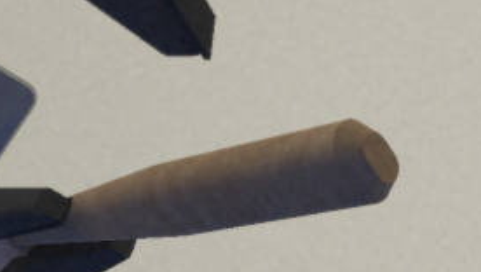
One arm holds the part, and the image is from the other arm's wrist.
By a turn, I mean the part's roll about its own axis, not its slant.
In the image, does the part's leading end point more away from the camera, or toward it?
Toward
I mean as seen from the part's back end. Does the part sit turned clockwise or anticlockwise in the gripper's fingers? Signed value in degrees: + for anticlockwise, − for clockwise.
21
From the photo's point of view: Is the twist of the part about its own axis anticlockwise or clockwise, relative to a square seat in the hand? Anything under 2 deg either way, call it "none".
Clockwise
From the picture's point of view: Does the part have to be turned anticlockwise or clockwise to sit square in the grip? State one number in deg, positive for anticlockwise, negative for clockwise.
21
